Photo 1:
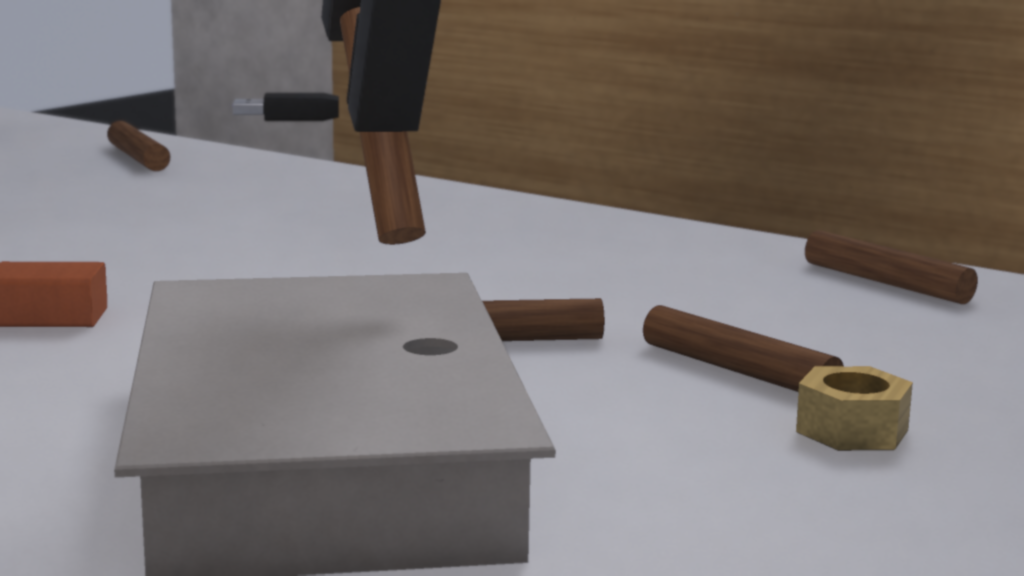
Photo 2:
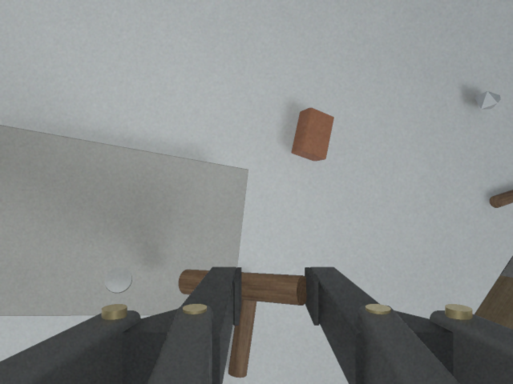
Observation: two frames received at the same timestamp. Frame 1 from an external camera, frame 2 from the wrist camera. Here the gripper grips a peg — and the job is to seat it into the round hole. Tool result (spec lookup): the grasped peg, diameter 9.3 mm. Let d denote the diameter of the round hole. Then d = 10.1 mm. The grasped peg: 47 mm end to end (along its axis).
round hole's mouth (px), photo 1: (430, 346)
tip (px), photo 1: (402, 236)
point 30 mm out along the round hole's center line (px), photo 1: (430, 185)
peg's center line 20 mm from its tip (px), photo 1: (385, 141)
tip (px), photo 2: (186, 281)
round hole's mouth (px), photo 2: (118, 280)
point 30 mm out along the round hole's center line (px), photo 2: (127, 297)
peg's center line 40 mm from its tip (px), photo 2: (281, 288)
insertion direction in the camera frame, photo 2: [-0.43, 0.03, 0.90]
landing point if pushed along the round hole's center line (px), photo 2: (177, 274)
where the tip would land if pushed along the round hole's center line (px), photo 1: (402, 310)
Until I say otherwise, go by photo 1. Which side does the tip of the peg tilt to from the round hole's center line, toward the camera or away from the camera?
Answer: toward
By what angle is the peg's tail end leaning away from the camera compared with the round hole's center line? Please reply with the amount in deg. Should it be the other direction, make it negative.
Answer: +34
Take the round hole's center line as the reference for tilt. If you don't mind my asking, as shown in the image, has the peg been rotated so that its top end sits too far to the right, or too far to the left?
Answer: Its top end sits 10° too far to the left.
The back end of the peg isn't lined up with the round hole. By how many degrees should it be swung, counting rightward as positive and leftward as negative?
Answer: +10°
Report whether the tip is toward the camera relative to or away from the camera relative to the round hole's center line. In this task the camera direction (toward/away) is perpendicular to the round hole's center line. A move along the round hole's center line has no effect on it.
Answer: away
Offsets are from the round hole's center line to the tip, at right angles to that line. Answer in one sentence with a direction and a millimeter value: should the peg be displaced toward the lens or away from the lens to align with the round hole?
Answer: It should be displaced 22 mm toward the lens.
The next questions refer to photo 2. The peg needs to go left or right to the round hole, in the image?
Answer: Left
